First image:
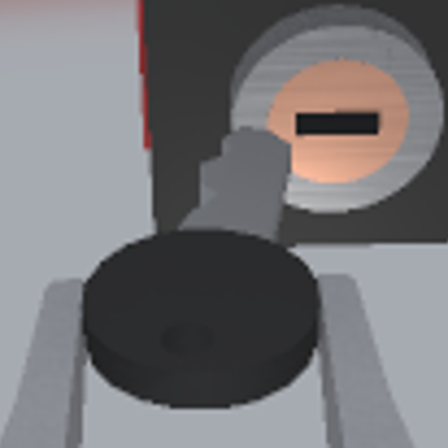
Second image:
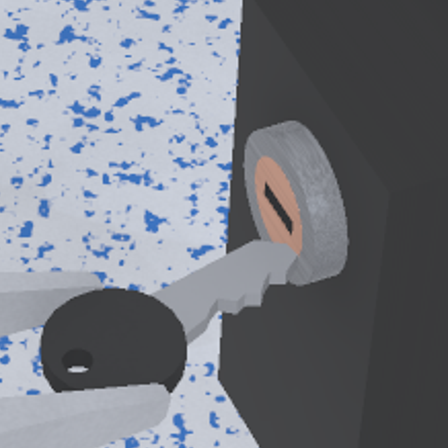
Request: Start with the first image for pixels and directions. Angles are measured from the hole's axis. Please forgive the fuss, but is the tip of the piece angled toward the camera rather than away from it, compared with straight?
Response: No
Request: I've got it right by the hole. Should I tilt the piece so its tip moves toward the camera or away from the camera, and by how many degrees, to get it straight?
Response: Tip toward the camera, 4°
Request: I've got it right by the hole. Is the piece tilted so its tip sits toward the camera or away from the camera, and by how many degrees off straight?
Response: Tip away from the camera, 4°
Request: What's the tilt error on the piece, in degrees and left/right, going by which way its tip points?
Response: 11° right
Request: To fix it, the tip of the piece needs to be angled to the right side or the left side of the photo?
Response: It needs to be angled to the left side.
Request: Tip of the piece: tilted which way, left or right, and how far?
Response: 11° to the right
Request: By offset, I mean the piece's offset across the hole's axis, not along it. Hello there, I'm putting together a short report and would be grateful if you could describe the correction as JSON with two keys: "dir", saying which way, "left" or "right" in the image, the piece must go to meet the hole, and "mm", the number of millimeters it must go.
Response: {"dir": "right", "mm": 8.7}
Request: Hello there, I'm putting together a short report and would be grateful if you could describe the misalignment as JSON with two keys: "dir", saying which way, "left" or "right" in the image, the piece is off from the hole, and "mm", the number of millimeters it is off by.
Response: {"dir": "left", "mm": 8.7}
